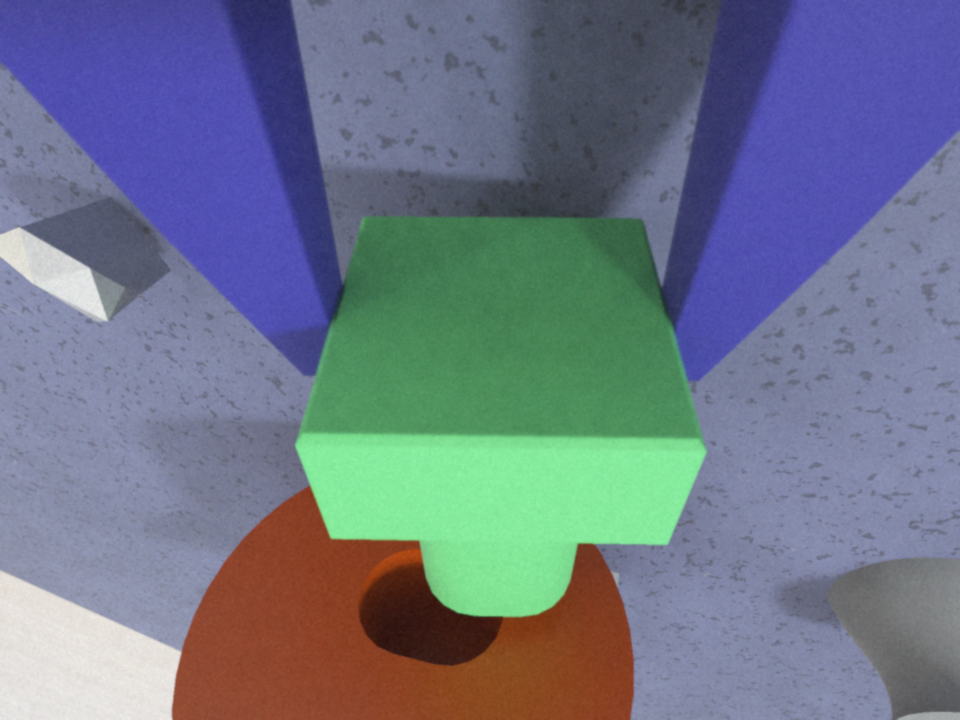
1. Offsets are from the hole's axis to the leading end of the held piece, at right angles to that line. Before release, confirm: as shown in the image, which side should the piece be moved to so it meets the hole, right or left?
Left
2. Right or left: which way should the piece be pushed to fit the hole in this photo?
It should be pushed to the left.
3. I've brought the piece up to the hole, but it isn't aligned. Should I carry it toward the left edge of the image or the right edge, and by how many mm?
The left edge, 17.2 mm
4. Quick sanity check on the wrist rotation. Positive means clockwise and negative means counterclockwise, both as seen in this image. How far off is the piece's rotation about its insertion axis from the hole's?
-12°
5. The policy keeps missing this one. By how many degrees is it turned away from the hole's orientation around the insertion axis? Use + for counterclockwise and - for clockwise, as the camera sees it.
12°
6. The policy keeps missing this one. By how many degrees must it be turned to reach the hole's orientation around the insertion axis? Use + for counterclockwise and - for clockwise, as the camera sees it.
-12°
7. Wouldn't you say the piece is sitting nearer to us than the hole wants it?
No
